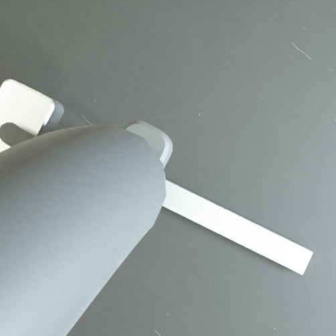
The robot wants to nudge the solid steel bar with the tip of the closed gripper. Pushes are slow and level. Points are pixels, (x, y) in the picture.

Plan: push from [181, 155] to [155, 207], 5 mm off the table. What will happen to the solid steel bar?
It slides, and turns counterclockwise by about 20° (seen from above).
